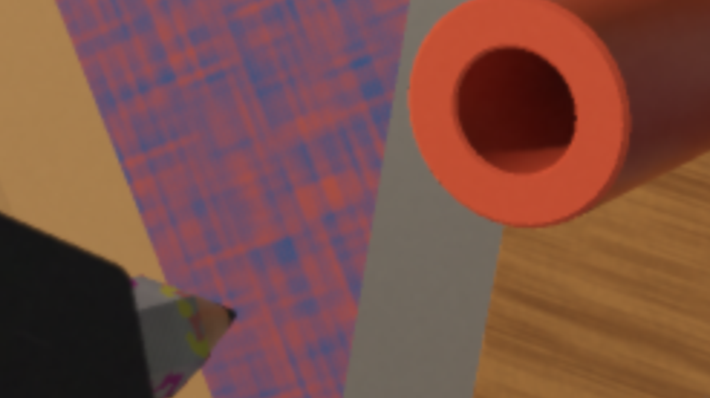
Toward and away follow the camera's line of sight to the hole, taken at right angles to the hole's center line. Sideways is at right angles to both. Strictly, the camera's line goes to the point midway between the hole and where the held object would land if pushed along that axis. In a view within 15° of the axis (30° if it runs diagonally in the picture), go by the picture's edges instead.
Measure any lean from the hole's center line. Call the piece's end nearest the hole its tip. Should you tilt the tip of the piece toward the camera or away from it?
toward
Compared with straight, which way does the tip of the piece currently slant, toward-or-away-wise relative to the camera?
Away from the camera
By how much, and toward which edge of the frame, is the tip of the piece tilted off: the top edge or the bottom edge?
4.3° toward the bottom edge
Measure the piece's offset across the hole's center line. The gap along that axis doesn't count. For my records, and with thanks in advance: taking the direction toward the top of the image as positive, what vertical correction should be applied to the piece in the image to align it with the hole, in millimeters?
+5 mm
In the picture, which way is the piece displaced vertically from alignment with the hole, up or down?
Down
